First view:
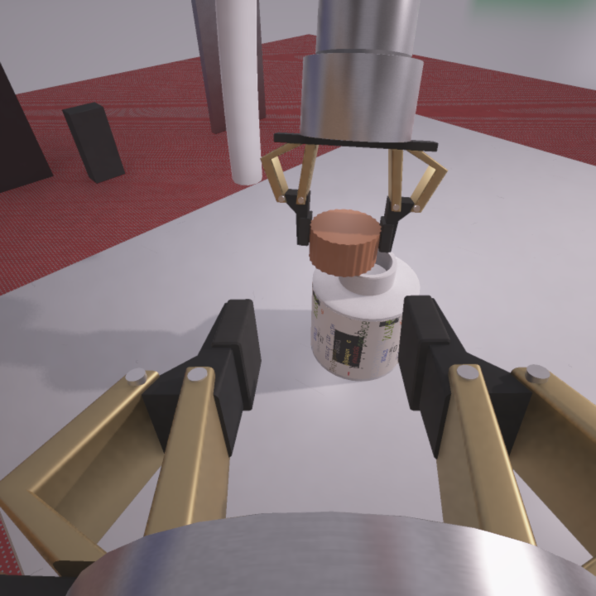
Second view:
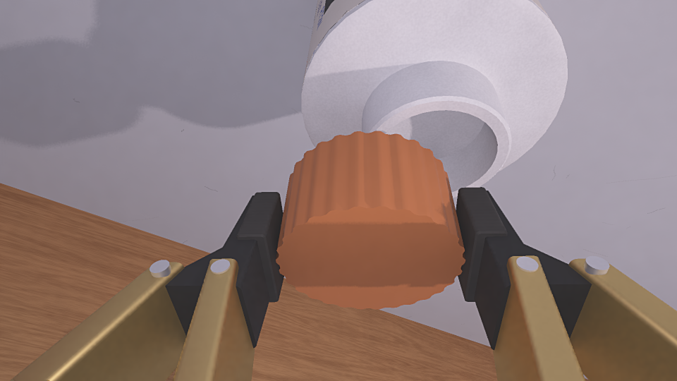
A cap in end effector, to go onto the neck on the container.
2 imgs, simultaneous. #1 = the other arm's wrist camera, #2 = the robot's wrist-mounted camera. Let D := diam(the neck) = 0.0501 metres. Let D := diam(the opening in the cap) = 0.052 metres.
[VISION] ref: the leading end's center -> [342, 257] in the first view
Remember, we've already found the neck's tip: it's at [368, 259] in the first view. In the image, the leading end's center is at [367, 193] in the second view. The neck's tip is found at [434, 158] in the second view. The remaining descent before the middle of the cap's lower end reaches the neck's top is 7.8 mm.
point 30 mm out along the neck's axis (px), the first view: [373, 230]
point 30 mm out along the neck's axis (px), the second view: [446, 231]
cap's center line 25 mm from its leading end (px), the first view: [344, 231]
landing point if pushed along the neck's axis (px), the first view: [341, 264]
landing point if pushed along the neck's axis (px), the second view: [367, 177]
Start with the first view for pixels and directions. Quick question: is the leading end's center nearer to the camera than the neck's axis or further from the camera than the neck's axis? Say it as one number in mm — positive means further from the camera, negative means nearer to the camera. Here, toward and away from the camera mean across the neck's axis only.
-10.6
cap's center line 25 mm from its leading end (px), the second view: [368, 253]
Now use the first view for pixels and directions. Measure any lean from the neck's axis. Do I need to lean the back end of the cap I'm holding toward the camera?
Yes.
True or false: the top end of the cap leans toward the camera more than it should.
False
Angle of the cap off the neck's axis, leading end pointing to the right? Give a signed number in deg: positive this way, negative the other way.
-1
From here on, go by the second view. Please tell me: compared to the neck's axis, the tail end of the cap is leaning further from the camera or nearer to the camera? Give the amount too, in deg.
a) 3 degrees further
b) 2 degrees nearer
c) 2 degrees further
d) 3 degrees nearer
d
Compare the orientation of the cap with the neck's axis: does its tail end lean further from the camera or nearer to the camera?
nearer
